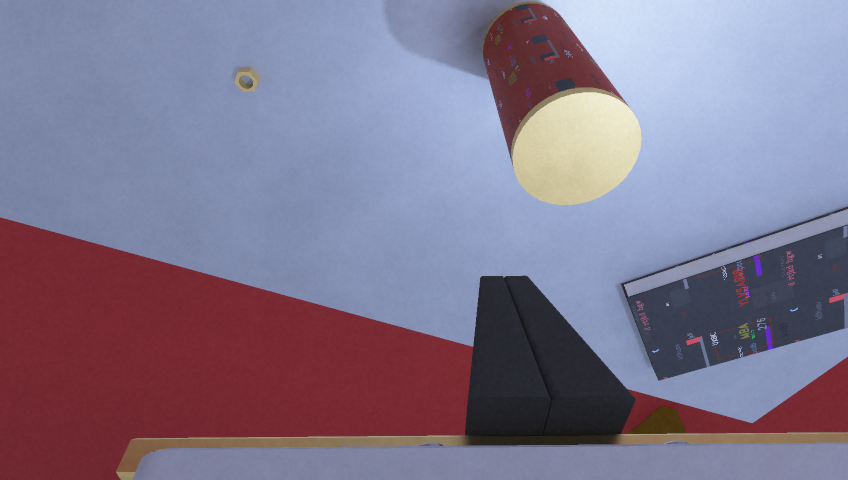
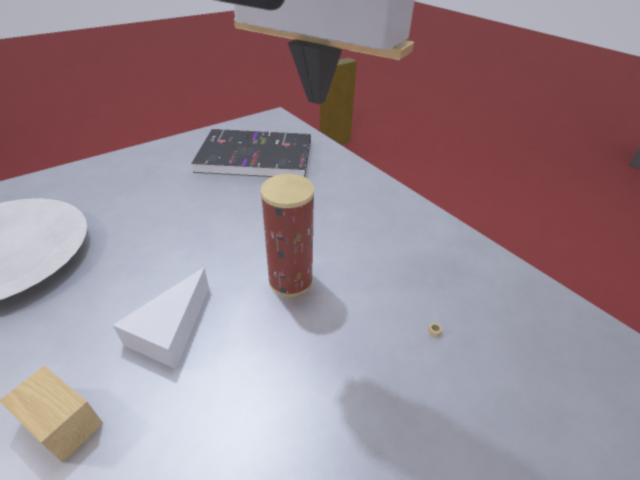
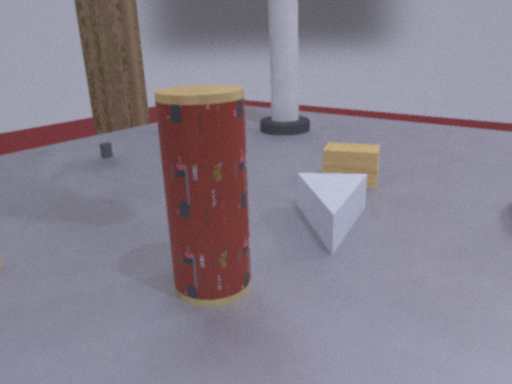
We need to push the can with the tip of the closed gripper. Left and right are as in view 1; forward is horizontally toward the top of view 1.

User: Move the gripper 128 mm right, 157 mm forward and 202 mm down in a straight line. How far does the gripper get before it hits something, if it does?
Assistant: All the way
